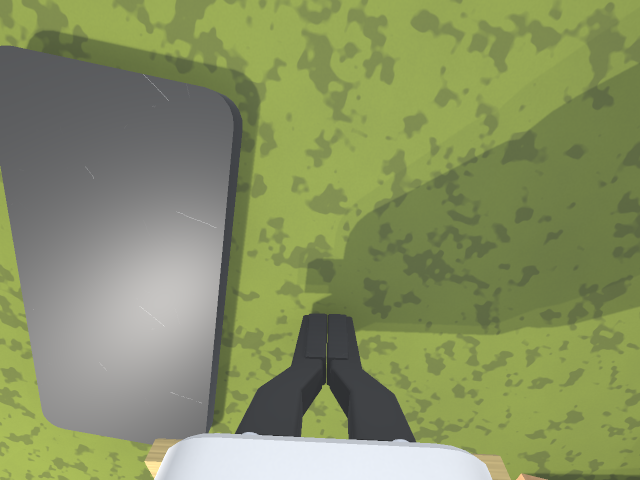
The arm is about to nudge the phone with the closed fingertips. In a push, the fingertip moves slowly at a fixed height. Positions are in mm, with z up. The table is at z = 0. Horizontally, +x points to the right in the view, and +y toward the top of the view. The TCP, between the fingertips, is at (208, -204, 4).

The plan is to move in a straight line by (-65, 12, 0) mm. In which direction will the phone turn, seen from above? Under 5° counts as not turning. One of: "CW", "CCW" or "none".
none

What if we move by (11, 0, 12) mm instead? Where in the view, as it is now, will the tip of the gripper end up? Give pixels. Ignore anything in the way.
(357, 348)

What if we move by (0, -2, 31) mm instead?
(325, 393)

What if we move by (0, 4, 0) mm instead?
(327, 319)
